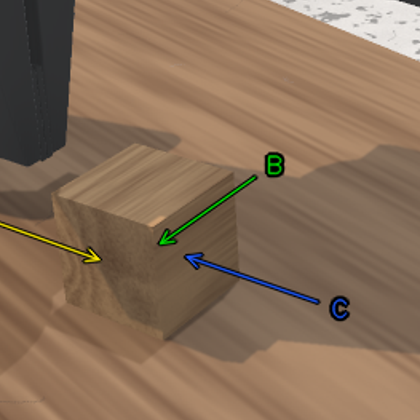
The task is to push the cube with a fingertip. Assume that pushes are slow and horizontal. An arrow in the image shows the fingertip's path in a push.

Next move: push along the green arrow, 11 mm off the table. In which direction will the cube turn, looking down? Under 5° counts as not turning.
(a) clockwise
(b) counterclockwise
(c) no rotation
c
